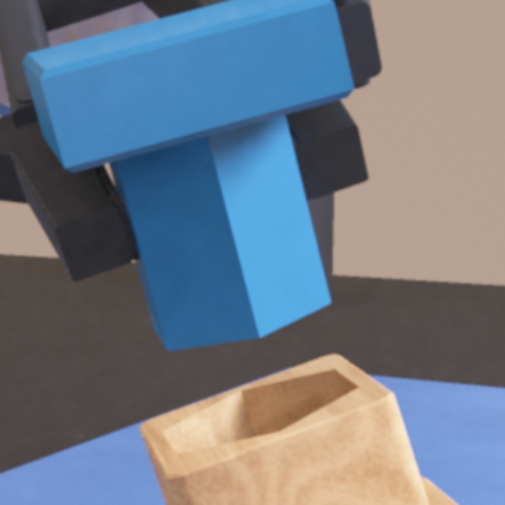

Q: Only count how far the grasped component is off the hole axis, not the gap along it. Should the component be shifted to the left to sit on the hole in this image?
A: Yes
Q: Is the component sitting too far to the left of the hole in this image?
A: No
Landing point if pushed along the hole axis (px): (270, 406)
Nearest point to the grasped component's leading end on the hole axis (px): (228, 320)
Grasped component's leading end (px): (241, 316)
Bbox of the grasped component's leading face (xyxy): [156, 286, 328, 349]
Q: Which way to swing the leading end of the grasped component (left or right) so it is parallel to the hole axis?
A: Right
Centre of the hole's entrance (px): (258, 409)
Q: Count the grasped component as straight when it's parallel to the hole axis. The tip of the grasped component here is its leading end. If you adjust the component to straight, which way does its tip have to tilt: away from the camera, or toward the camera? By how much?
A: Toward the camera, 4.0 degrees
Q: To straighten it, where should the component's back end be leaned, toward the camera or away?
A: It should be leaned away from the camera.
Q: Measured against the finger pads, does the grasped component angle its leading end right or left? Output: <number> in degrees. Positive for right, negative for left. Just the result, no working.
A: -3.3
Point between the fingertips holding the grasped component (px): (215, 203)
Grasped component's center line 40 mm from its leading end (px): (172, 52)
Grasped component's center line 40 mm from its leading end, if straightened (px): (154, 56)
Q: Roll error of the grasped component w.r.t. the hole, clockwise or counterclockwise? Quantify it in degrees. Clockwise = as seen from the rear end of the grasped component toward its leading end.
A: Clockwise, 0.3 degrees
